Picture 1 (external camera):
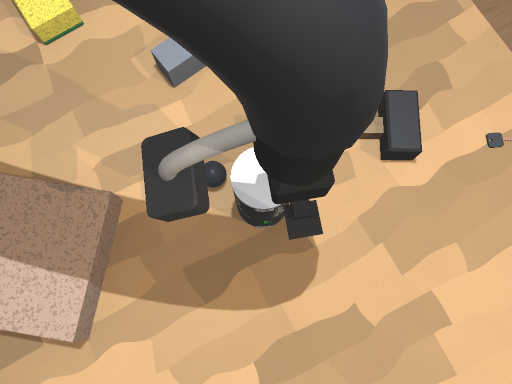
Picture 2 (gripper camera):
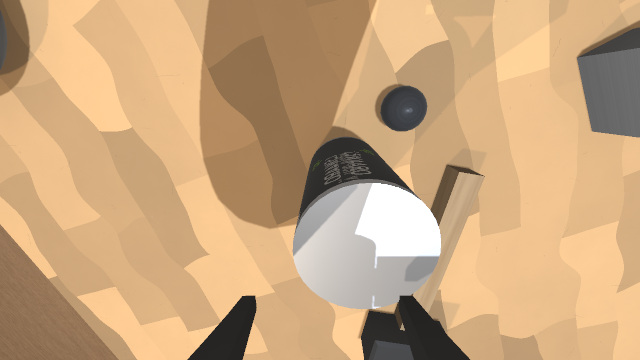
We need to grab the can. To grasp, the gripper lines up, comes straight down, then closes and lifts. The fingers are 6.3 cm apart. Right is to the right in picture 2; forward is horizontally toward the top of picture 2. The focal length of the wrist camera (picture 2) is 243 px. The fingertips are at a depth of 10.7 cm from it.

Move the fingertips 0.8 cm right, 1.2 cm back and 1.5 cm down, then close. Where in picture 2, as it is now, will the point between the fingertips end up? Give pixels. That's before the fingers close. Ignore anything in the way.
[342, 297]

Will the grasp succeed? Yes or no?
No
